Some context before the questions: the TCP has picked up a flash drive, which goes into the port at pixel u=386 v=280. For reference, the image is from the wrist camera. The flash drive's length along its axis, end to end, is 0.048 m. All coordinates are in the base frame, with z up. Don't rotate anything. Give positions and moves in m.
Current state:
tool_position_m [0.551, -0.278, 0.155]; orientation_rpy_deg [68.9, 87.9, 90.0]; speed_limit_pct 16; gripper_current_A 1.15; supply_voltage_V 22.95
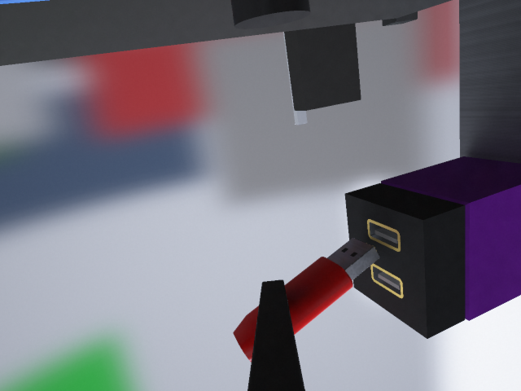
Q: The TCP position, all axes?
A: [0.551, -0.278, 0.155]
